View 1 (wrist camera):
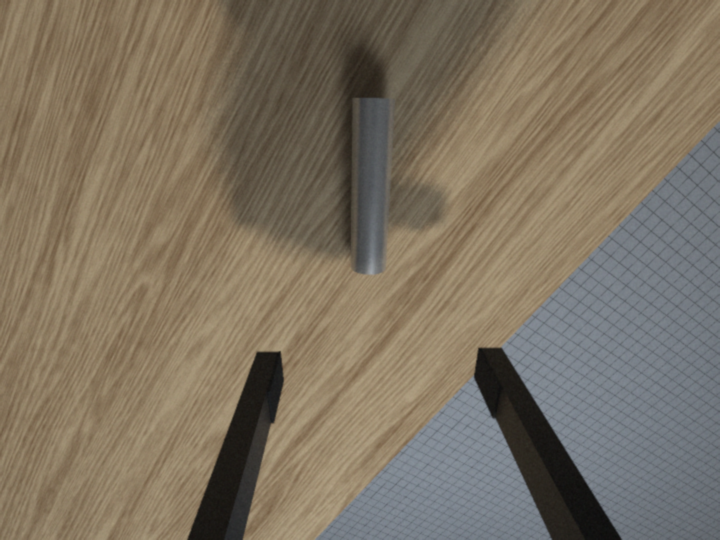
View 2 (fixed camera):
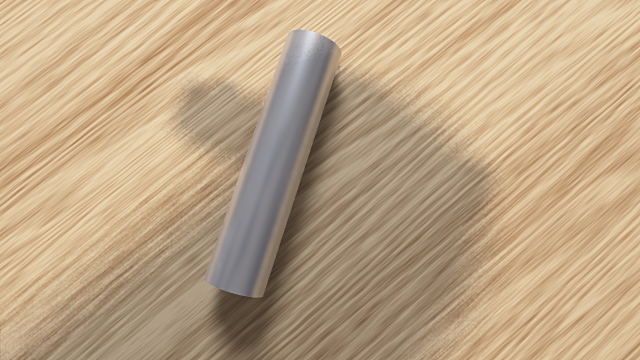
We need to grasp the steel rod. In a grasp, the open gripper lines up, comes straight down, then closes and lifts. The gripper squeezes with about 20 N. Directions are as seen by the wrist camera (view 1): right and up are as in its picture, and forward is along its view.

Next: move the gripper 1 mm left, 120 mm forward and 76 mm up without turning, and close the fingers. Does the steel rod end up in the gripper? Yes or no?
Yes

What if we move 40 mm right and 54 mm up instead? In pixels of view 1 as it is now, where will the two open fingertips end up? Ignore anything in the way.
(393, 215) and (585, 213)

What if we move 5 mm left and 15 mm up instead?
(268, 323) and (461, 320)

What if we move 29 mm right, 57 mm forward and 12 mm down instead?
(362, 361) and (497, 359)

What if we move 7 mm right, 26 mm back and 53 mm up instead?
(287, 205) and (525, 203)
